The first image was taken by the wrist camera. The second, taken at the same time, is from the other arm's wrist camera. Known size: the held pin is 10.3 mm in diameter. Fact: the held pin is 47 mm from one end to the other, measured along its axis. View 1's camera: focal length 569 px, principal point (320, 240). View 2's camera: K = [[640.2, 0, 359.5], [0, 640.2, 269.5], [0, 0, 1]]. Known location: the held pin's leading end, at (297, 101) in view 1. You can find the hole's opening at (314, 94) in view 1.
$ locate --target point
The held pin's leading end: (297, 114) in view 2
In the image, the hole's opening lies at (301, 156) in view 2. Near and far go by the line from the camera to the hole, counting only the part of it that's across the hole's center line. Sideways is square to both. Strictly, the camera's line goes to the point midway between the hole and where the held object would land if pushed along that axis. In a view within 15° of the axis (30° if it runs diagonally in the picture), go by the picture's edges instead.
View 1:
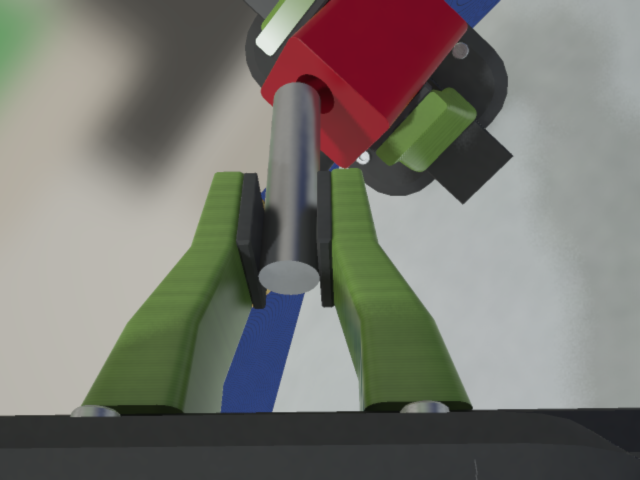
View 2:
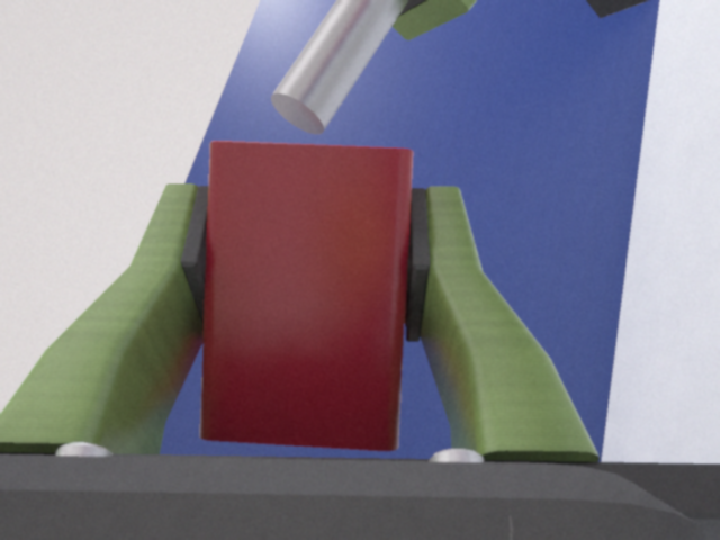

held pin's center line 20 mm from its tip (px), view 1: (294, 166)
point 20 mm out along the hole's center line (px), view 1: (264, 147)
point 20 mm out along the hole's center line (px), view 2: (307, 32)
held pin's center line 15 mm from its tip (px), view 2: (342, 46)
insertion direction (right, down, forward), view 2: [-0.05, 1.00, 0.04]
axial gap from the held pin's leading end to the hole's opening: 7.4 mm
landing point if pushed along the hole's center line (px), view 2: (295, 158)
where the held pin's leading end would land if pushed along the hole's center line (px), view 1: (314, 83)

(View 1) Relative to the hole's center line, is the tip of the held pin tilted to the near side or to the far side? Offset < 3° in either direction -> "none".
far side

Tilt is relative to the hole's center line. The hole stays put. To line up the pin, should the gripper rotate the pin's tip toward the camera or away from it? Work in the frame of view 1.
Rotate the tip 21.0° toward the camera.

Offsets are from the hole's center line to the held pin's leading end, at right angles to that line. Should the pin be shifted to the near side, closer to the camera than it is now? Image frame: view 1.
No
